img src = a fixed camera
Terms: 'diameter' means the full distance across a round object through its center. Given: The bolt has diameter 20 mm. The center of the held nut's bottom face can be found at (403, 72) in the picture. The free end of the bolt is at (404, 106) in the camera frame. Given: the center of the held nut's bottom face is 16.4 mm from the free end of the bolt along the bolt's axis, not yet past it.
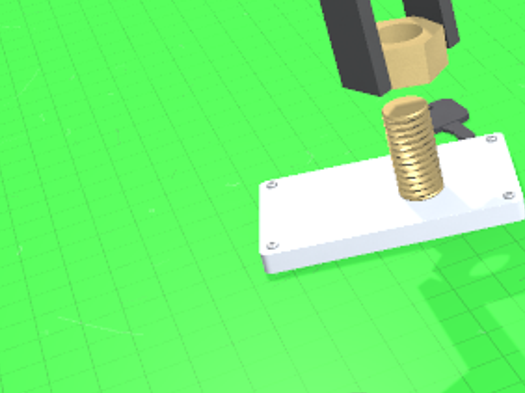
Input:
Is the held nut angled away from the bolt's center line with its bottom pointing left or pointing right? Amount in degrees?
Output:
2° left
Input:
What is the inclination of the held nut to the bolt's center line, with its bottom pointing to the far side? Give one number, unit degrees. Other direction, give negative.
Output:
-2
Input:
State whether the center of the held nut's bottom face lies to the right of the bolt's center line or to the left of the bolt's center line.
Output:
Right
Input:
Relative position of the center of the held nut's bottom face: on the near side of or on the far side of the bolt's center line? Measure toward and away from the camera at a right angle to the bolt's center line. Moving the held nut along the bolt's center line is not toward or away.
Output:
Near side
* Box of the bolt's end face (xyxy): [382, 95, 426, 117]
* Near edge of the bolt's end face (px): (406, 116)
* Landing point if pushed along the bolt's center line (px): (410, 108)
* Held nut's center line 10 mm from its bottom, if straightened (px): (398, 49)
